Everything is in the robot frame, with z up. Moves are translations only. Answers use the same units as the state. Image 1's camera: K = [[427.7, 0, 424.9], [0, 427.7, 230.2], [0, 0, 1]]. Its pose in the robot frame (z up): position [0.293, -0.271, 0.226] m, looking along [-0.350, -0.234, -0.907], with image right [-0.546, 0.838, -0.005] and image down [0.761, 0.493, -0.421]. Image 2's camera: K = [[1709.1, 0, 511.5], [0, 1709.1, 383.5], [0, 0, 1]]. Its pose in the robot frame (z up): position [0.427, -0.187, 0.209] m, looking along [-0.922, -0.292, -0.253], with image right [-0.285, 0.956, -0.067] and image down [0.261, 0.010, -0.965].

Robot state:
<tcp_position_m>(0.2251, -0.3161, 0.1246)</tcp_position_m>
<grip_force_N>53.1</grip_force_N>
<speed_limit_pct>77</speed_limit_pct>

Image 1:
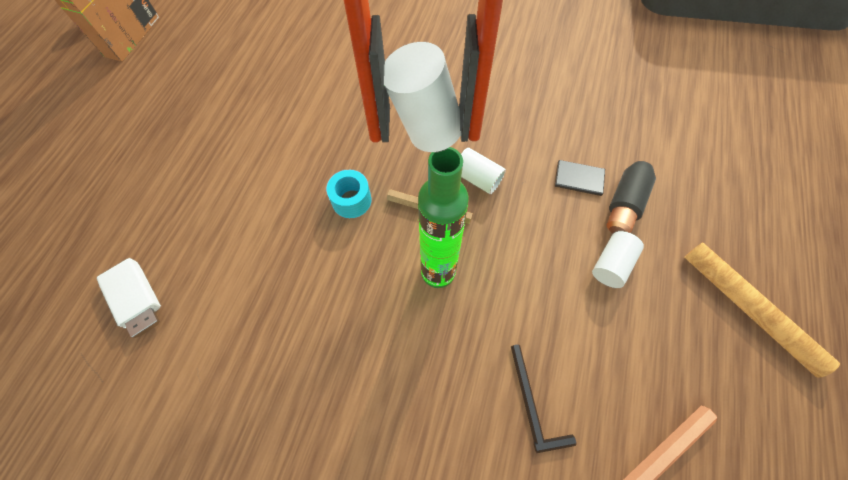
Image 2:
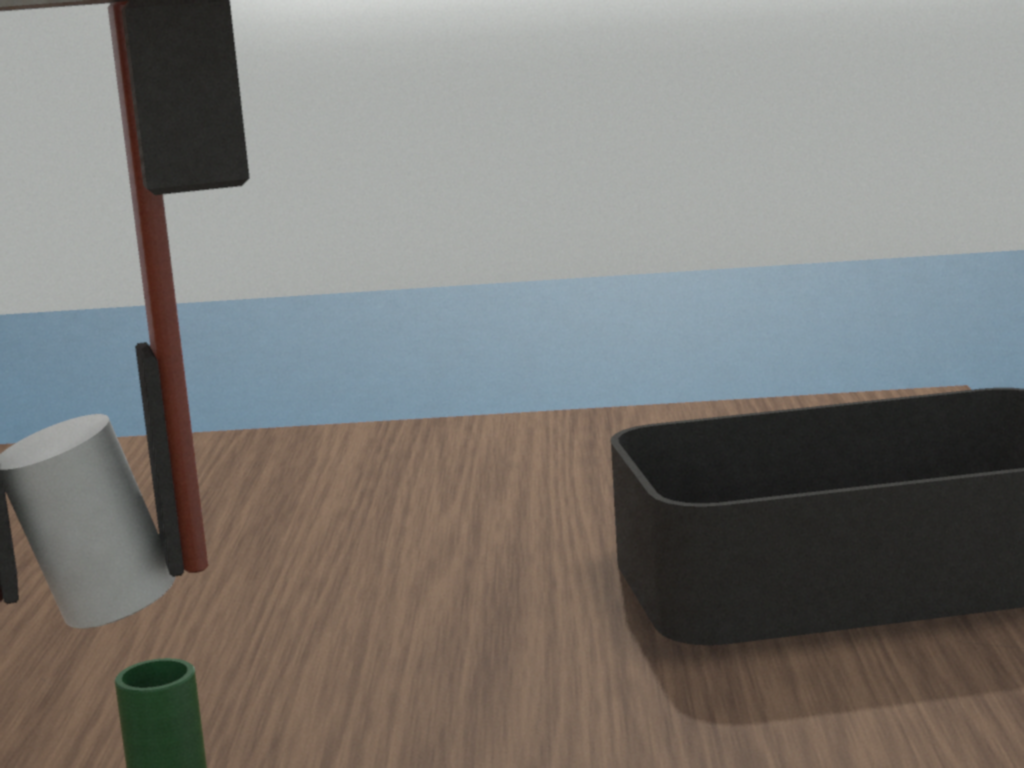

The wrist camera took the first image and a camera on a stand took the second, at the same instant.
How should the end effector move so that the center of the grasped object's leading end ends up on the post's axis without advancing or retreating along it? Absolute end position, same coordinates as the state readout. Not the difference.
(0.2267, -0.3112, 0.1246)
